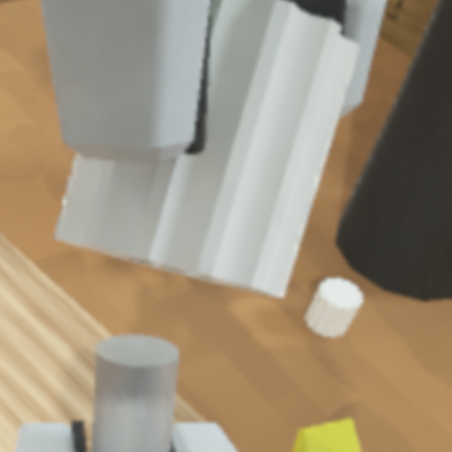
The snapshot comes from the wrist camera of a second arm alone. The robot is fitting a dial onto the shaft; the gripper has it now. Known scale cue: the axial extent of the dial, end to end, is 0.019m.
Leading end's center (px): (165, 267)
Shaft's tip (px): (137, 350)
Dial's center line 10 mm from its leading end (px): (199, 146)
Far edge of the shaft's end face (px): (139, 335)
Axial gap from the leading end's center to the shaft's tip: 9.4 mm
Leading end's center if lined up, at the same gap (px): (144, 251)
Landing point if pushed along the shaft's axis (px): (156, 370)

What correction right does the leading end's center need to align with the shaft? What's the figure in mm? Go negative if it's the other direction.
-1.8

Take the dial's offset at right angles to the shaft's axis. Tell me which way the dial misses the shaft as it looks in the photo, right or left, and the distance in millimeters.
Right, 1.8 millimeters

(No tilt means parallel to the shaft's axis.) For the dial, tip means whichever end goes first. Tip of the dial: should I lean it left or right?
Right.

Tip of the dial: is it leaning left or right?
Left.

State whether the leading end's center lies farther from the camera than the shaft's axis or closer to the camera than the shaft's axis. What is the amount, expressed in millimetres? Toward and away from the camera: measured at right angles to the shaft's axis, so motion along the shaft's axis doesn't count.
4.4 mm closer

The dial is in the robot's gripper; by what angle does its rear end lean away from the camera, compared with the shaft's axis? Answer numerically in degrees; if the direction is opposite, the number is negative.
18

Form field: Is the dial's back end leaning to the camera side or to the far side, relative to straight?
The back end leans 18° to the far side.
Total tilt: 21 degrees
